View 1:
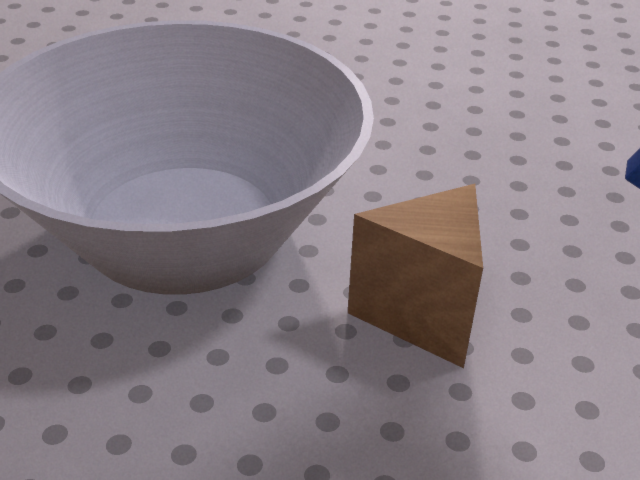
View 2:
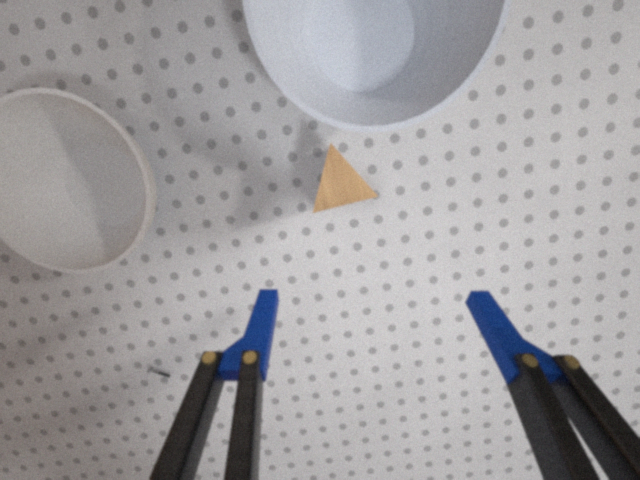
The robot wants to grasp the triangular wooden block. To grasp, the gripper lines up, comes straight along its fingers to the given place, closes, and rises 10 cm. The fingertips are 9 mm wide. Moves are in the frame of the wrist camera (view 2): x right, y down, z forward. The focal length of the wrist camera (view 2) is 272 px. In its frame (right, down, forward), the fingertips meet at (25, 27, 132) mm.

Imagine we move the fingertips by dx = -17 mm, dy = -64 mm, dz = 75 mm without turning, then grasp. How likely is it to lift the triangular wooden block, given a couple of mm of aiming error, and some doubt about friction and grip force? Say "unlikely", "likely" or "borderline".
likely
